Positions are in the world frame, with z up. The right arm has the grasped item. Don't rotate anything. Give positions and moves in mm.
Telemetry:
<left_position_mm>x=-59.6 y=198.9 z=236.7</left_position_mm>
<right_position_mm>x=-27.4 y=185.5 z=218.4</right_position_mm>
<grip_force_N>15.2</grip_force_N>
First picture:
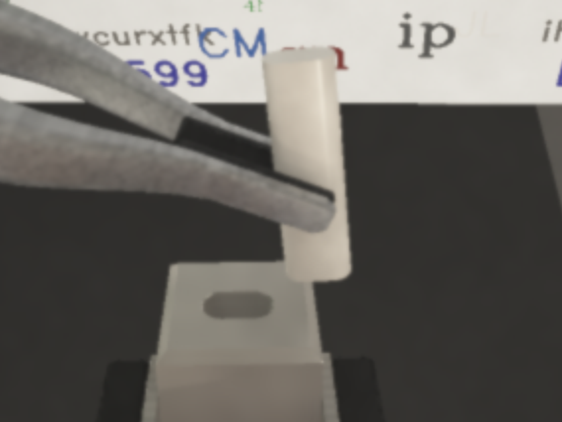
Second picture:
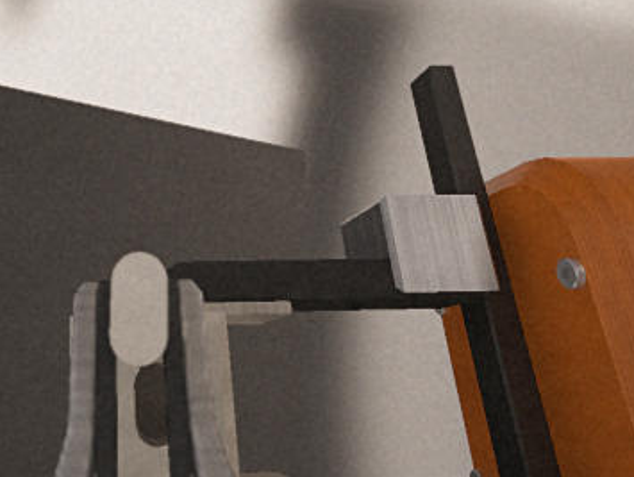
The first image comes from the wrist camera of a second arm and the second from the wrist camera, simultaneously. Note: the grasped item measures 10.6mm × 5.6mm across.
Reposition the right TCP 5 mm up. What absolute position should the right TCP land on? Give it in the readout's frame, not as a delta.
x=-27.4 y=185.5 z=223.4
